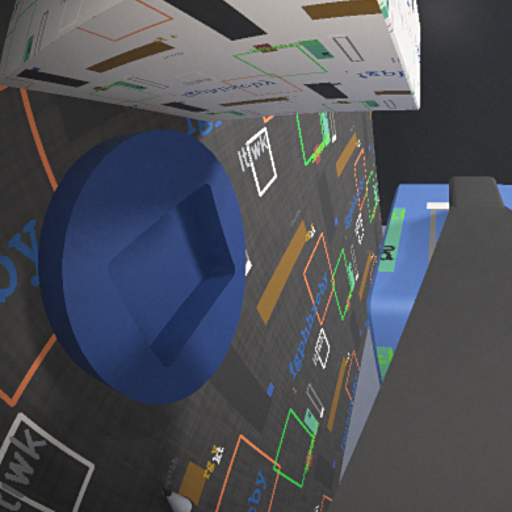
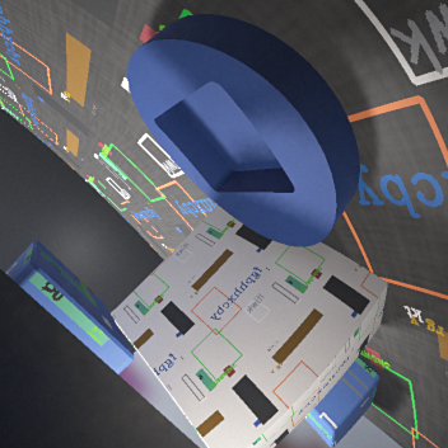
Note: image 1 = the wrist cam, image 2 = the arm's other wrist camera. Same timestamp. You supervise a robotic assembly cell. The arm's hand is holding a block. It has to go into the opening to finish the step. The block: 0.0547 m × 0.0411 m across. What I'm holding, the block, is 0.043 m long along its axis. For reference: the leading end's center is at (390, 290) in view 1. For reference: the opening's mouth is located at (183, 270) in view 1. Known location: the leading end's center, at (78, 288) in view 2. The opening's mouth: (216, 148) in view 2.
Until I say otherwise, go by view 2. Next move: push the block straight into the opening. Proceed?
Yes. It's lined up and straight, so guide it straight in.
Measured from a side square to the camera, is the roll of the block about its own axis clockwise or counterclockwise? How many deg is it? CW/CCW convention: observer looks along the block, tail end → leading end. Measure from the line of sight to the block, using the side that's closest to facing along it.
15° clockwise
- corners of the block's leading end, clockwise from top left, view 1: (397, 185), (403, 283), (385, 411), (365, 304)
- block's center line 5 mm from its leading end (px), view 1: (409, 291)
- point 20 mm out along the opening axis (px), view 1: (229, 277)
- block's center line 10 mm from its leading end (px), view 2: (58, 308)
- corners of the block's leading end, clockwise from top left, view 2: (37, 240), (104, 302), (135, 357), (34, 263)
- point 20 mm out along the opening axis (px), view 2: (182, 183)
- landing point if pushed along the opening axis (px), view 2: (216, 148)
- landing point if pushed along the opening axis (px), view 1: (183, 270)
